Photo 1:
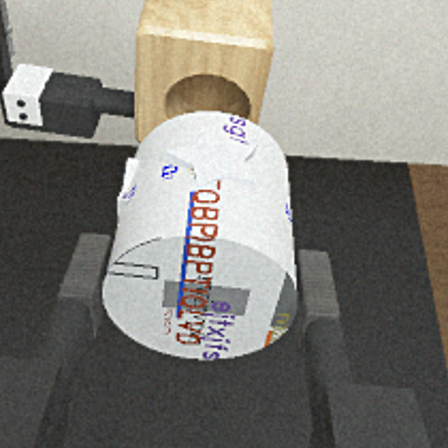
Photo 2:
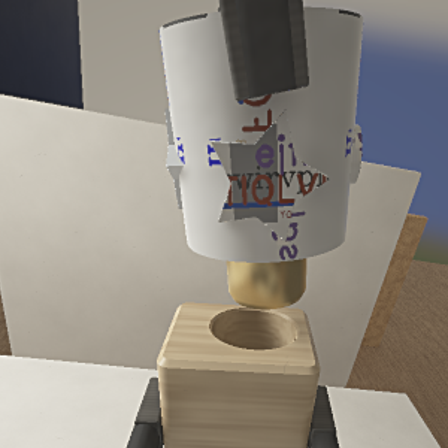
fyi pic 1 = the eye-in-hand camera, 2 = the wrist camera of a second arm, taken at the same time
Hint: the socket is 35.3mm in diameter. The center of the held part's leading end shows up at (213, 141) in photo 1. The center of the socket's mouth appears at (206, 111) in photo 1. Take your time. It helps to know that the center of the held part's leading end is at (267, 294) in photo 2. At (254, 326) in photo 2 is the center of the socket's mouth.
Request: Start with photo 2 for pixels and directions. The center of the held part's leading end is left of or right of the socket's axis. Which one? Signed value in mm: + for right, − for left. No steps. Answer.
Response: 4.2

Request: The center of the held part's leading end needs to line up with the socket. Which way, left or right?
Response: Left

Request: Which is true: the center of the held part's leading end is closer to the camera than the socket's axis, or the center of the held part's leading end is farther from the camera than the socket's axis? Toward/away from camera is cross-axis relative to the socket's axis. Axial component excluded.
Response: Farther

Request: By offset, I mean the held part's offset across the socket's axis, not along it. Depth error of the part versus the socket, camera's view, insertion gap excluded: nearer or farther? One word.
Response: farther

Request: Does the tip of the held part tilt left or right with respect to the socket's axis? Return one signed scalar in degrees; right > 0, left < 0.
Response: 6

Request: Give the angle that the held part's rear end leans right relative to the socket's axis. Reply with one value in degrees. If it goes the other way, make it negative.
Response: -6
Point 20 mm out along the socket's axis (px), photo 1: (204, 144)
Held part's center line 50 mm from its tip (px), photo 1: (206, 227)
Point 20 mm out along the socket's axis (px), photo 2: (257, 280)
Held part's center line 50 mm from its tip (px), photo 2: (263, 156)
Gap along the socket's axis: 12.9 mm
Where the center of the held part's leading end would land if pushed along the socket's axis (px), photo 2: (264, 323)
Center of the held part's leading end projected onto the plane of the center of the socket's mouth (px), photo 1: (214, 121)
